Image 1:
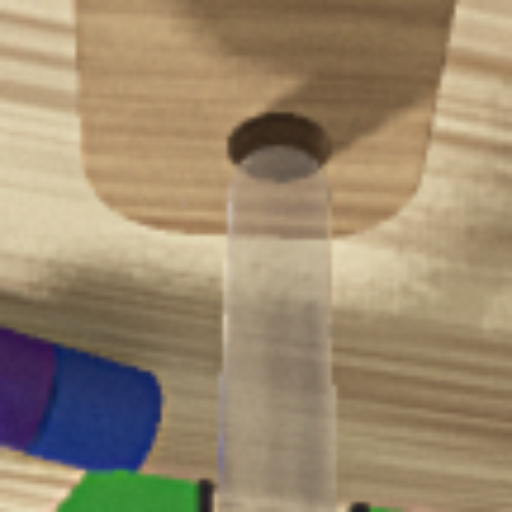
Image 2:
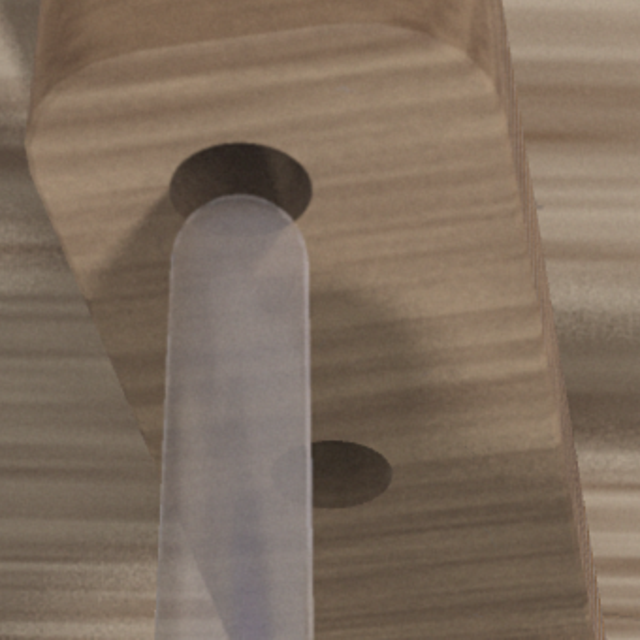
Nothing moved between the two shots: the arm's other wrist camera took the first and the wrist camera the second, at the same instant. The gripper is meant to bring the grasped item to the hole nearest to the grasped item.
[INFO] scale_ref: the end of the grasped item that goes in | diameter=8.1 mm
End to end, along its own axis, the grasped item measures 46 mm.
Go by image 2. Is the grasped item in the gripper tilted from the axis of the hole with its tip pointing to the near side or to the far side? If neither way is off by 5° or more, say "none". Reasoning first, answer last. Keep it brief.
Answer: If it were straight, the grasped item would be seen about 49° from end-on
It's seen about 49° from end-on
Its back end leans 49 - 49 = 0°
Answer: none
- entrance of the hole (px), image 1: [279, 148]
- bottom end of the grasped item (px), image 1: [280, 159]
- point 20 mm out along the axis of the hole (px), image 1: [277, 349]
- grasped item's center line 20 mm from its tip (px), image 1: [277, 364]
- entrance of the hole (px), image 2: [240, 190]
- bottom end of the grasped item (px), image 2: [240, 212]
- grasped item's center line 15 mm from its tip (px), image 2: [237, 419]
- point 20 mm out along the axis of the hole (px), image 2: [235, 470]
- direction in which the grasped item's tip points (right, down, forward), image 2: [0.01, -0.73, 0.68]
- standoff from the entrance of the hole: 1.5 mm
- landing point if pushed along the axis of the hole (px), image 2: [240, 193]
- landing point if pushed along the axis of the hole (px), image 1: [280, 146]
